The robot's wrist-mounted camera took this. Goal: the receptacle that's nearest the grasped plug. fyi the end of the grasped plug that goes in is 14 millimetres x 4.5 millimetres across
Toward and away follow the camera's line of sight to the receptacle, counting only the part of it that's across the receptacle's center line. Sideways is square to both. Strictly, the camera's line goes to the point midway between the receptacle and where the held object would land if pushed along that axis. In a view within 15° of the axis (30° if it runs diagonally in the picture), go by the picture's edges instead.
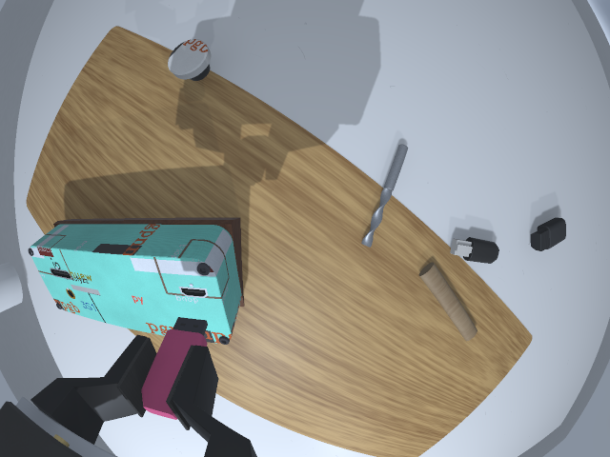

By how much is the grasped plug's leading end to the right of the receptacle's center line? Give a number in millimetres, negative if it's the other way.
+5.8
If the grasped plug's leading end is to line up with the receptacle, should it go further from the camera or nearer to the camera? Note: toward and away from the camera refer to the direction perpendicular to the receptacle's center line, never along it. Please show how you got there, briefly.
Tip at [193, 321], receptacle at [193, 292]
Gap along the axis ≈ 24.4 mm
Pushed straight in, it lands at [208, 286]
Its miss has a component of 11.6 px nearer to the camera
Scale that way ≈ 1.27 px/mm
Offset = 11.6 / 1.27 = 9.1 mm
Answer: further
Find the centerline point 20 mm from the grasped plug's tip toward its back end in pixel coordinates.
[179, 357]
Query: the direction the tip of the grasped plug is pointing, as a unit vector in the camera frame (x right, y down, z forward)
[-0.01, -0.46, 0.89]
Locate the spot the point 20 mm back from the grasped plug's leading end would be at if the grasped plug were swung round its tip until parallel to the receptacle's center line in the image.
[179, 357]
